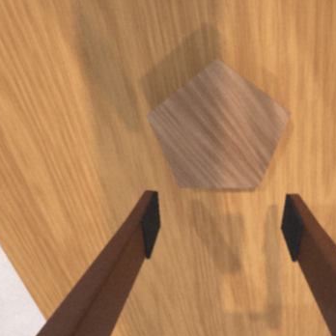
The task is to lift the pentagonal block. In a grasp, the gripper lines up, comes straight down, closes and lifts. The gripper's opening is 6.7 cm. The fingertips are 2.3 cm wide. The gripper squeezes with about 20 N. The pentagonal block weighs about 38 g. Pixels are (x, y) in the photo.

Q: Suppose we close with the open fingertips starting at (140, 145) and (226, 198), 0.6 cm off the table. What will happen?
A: It slips out as the fingers close.
